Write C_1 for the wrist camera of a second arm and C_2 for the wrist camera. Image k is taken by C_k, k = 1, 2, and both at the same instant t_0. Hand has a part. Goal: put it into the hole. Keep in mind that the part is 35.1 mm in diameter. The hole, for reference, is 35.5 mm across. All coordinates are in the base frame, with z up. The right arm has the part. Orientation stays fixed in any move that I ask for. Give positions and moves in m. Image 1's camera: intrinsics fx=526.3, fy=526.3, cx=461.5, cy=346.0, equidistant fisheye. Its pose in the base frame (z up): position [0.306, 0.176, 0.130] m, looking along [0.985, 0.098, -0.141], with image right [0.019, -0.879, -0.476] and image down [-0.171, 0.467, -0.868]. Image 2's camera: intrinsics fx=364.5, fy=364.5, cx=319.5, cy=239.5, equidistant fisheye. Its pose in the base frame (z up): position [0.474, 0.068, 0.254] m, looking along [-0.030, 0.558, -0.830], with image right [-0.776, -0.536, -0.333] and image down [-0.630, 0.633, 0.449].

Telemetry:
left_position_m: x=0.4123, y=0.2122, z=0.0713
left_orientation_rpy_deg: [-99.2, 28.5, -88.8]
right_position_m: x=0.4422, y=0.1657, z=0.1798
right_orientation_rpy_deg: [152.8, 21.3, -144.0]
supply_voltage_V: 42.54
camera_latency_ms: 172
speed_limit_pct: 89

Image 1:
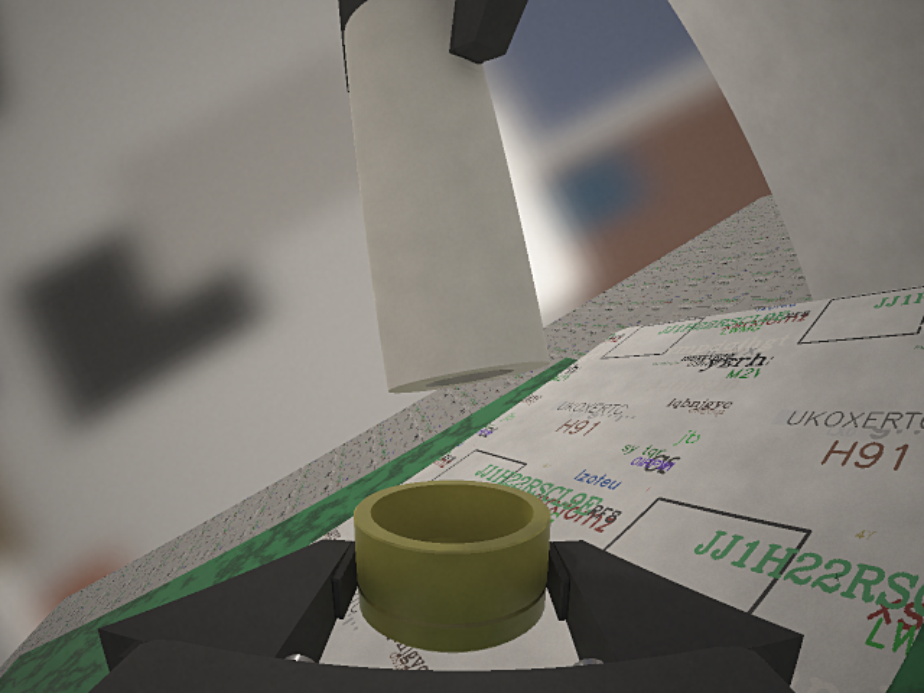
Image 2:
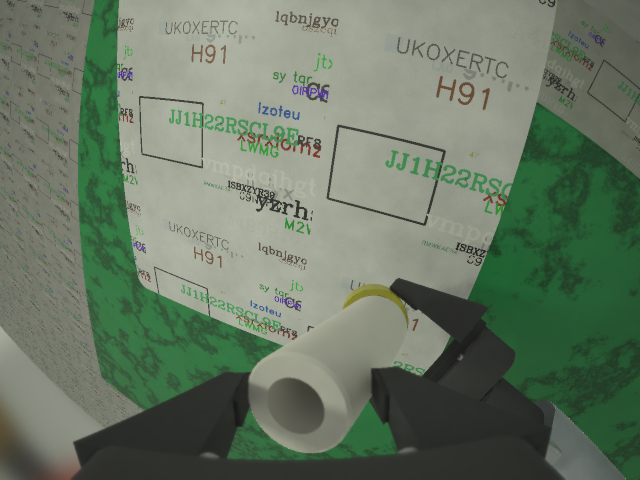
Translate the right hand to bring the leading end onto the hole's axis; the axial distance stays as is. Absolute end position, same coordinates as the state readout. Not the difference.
x=0.4389, y=0.1686, z=0.1818
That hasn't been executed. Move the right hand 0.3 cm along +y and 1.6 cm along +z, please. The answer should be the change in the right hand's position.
x=0.0000, y=0.0030, z=0.0160
